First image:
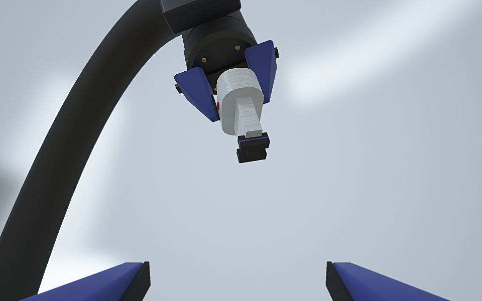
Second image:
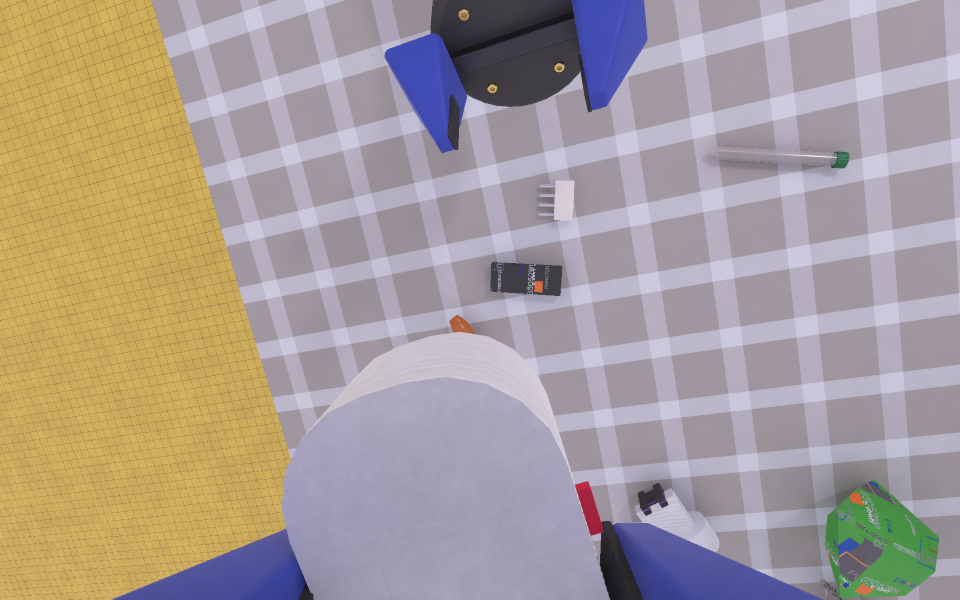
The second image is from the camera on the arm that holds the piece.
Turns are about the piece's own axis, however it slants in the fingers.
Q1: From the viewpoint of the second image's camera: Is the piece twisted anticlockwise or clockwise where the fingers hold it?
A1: Anticlockwise
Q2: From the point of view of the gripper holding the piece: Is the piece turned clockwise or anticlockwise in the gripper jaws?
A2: Anticlockwise
